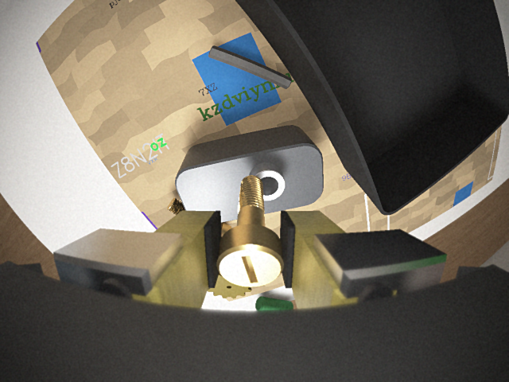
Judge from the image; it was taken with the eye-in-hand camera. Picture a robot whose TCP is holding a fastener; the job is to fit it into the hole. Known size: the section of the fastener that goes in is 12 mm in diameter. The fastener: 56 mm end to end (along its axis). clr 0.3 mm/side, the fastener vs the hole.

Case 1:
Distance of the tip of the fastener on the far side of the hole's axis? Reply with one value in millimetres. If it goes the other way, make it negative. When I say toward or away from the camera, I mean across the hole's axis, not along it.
-5.7
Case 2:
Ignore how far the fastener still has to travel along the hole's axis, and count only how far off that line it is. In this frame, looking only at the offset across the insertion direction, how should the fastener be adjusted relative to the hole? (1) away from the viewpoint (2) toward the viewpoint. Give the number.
1
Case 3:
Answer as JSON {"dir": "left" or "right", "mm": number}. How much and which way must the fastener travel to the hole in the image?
{"dir": "right", "mm": 8.3}
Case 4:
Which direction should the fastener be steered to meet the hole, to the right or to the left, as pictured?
It should be steered to the right.
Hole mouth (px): [267, 186]
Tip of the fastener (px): [251, 184]
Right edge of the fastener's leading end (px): [262, 182]
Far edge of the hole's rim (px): [269, 195]
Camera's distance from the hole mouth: 12.5 cm
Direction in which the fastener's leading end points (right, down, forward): [0.00, -0.54, 0.84]
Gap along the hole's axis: 4.1 mm
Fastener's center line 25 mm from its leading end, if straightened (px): [255, 214]
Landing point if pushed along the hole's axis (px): [251, 180]
